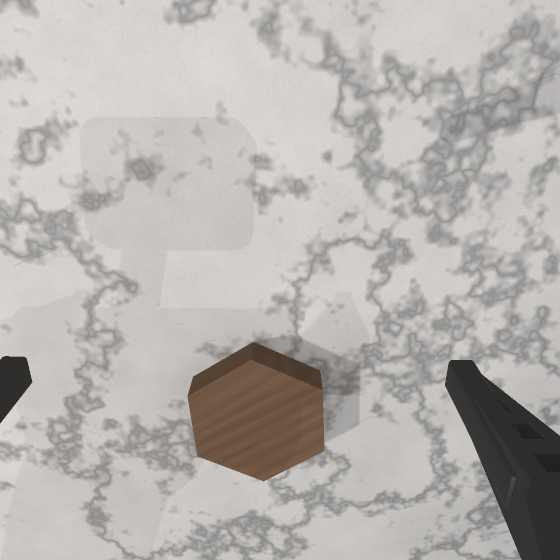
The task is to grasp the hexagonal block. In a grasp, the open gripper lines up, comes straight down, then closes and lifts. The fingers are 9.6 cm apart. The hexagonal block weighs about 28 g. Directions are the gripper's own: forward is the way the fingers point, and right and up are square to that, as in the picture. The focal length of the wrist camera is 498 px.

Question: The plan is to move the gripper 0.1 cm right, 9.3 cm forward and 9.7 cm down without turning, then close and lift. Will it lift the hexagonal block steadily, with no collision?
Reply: Yes
